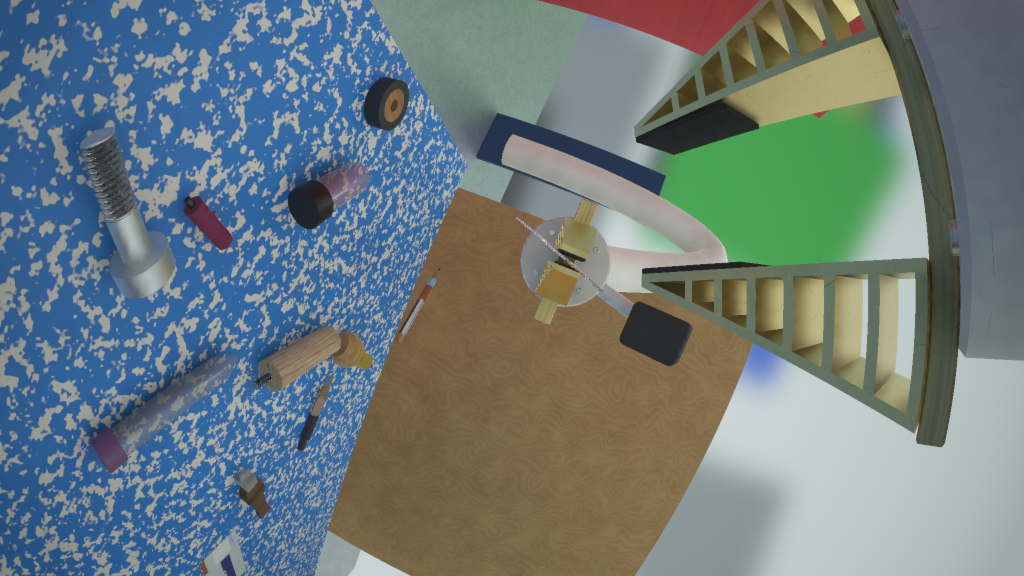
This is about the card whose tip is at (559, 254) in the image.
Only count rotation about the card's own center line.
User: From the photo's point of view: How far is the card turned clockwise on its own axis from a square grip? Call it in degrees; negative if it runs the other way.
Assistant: 19
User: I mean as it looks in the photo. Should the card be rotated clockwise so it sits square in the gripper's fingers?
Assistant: No
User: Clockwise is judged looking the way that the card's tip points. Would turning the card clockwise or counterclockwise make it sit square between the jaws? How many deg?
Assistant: Clockwise, 19°
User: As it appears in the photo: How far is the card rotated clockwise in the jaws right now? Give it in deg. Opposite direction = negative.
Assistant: 19
